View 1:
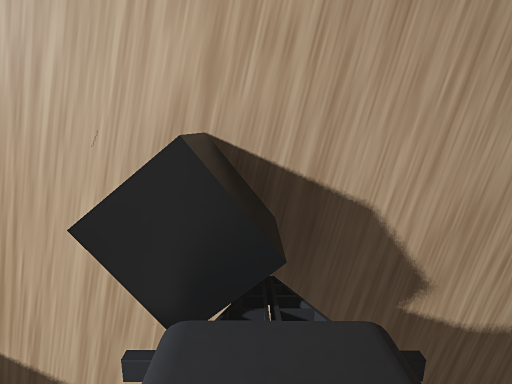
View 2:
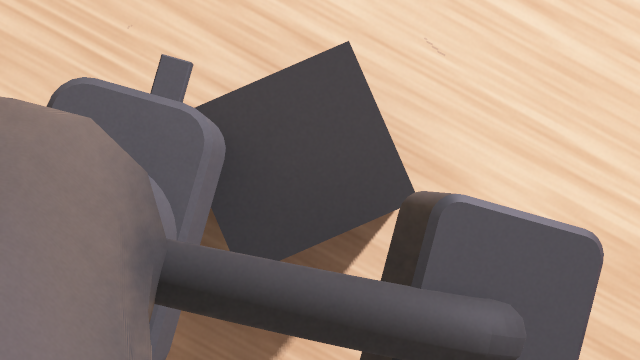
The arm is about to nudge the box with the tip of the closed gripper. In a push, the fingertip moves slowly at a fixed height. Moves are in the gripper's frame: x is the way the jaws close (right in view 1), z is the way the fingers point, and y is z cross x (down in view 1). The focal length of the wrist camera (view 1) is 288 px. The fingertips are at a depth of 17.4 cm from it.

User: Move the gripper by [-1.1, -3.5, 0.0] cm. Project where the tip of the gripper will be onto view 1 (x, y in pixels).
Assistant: [248, 227]

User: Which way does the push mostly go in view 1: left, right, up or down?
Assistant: up

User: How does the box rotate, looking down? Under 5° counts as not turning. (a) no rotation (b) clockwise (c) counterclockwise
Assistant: c
